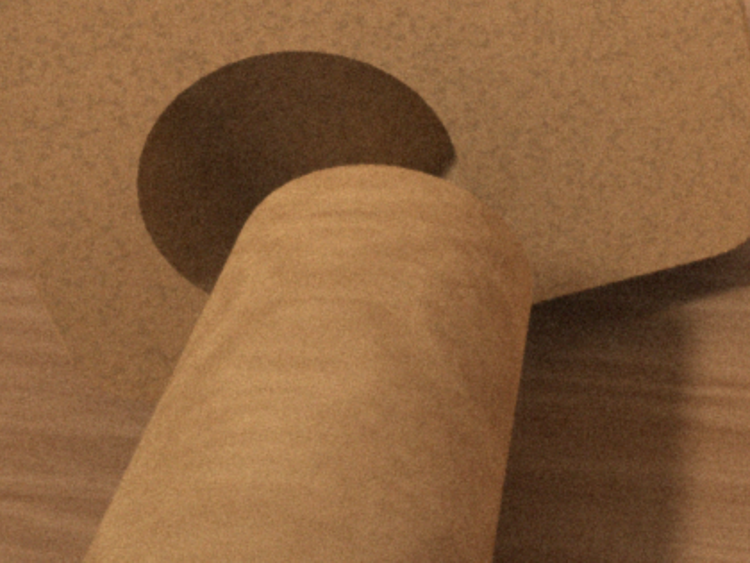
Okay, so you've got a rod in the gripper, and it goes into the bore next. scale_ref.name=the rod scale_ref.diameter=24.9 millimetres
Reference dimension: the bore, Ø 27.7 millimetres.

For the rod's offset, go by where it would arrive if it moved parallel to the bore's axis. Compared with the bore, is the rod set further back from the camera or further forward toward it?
Further back
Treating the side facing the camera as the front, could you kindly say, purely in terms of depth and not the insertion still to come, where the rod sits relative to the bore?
Behind it
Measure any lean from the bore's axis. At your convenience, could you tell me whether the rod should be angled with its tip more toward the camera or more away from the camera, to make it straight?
Away
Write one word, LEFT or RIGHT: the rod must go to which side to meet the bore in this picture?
LEFT
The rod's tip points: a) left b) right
b
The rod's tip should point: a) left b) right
a
